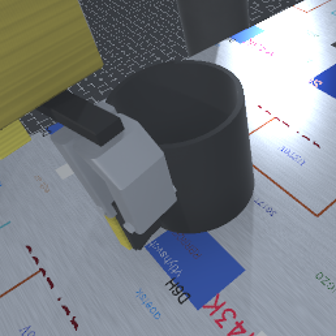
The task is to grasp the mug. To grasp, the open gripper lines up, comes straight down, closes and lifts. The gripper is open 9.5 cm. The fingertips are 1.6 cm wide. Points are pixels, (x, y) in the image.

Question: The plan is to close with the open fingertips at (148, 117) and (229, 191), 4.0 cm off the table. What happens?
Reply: It's held firmly, and lifts cleanly.
